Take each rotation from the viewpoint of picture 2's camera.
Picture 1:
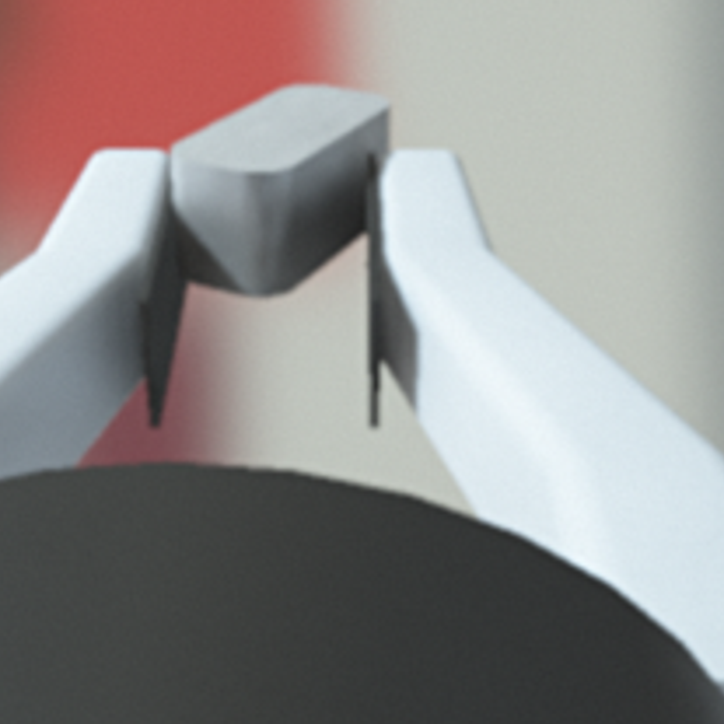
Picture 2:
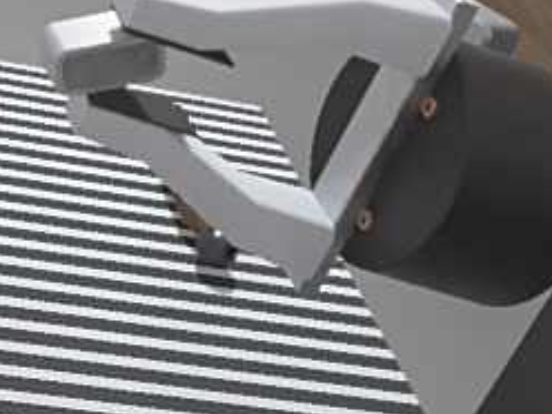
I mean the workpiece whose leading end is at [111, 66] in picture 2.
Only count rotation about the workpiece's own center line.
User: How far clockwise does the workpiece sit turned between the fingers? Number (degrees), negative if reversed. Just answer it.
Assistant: -27.0
